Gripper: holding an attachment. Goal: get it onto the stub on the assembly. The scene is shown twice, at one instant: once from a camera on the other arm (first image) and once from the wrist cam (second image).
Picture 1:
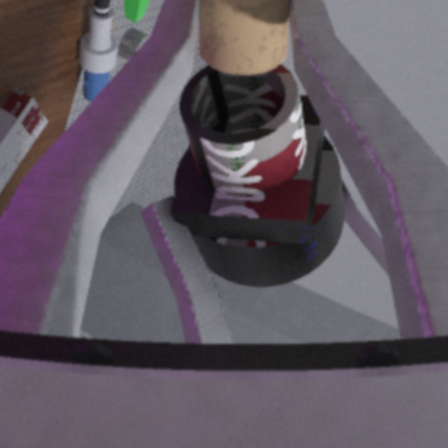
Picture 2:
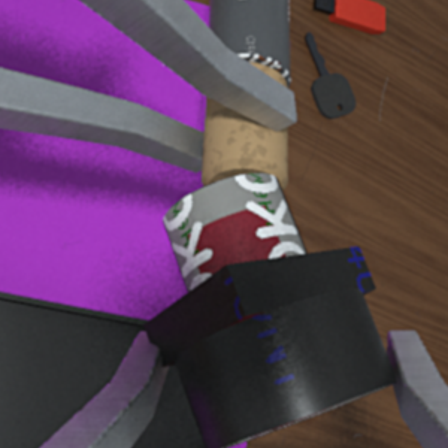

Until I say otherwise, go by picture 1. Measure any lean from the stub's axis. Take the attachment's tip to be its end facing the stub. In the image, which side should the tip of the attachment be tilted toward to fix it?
Right
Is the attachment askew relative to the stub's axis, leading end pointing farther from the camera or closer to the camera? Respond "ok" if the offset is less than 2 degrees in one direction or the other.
closer
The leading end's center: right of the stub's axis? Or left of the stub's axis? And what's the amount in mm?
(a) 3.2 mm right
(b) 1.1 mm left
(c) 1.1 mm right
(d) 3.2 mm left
b
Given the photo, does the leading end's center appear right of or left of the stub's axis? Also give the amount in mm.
1.1 mm left
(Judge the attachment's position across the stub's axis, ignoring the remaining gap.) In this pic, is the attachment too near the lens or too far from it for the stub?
Too near
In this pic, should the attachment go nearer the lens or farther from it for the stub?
Farther
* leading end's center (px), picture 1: (238, 96)
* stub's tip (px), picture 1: (243, 59)
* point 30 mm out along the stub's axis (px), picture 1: (241, 152)
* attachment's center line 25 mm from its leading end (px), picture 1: (250, 152)
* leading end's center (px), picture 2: (221, 202)
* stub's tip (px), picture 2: (244, 187)
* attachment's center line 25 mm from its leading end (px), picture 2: (253, 287)
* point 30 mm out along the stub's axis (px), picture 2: (242, 286)
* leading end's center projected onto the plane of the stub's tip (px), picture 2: (222, 177)
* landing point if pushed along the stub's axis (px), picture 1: (238, 70)
